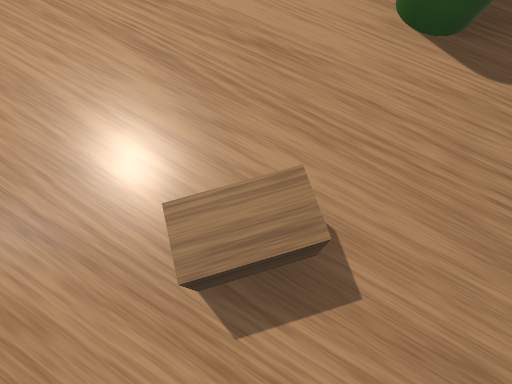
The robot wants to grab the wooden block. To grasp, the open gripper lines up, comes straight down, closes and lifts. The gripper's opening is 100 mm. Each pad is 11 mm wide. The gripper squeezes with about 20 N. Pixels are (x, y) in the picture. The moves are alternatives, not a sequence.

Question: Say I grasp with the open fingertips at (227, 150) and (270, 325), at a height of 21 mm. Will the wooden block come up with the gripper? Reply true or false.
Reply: true

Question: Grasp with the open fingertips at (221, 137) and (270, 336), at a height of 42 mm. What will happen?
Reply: It's held firmly, and lifts cleanly.

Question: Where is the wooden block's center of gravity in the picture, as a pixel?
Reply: (246, 232)

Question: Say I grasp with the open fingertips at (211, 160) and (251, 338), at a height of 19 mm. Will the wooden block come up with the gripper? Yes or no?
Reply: Yes

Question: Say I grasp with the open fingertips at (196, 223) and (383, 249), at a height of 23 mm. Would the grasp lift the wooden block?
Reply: No.

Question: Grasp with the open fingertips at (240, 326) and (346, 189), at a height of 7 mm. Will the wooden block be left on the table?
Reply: Yes
